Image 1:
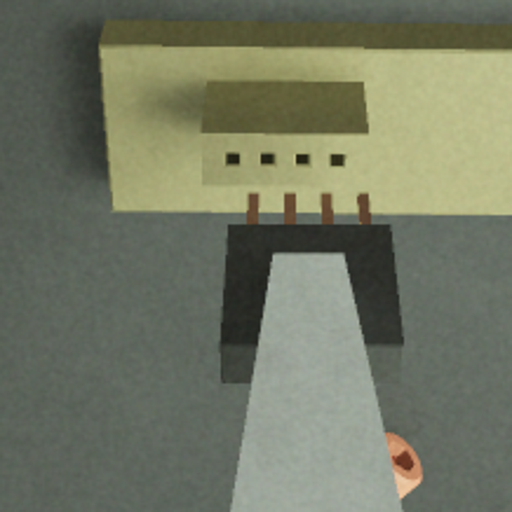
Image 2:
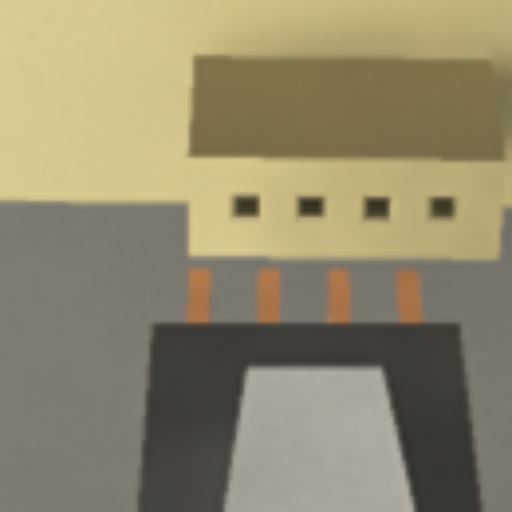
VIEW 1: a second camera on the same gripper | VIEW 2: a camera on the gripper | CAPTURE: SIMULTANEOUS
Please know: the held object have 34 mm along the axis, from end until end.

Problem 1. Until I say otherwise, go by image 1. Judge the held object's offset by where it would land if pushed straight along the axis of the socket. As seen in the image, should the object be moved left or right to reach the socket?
Left
